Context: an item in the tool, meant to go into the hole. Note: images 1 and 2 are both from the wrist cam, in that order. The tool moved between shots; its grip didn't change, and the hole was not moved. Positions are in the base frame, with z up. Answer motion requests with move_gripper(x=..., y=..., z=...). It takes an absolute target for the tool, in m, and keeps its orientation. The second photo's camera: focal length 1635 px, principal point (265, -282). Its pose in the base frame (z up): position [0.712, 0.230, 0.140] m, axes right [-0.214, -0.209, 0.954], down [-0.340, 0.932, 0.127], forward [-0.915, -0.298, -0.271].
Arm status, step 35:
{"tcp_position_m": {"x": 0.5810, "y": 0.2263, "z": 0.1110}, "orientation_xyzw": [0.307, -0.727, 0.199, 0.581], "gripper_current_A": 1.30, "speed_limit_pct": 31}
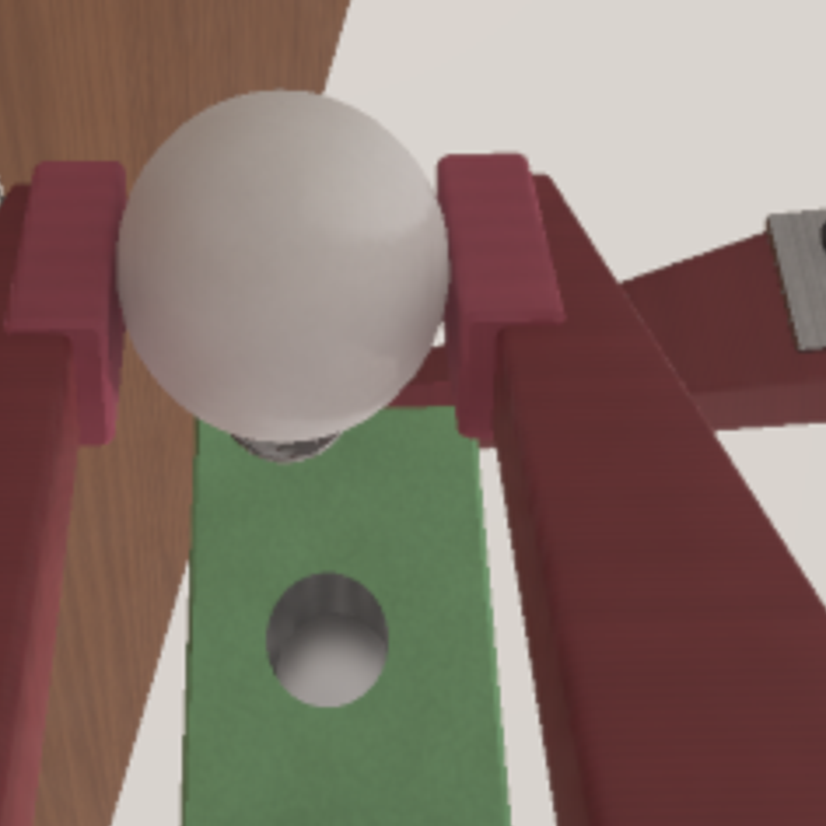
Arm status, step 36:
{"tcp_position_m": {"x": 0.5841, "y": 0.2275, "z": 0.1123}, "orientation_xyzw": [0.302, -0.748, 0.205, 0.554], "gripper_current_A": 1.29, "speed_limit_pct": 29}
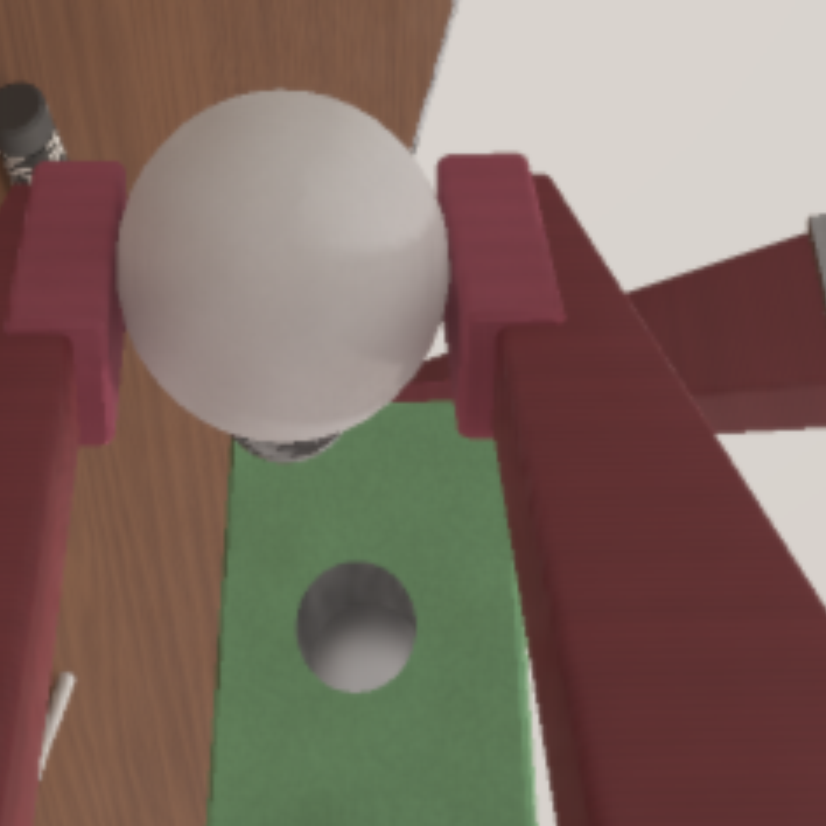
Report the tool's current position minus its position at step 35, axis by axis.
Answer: {"x": 0.0031, "y": 0.0012, "z": 0.0013}

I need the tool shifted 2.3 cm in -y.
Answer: move_gripper(x=0.5841, y=0.2045, z=0.1123)
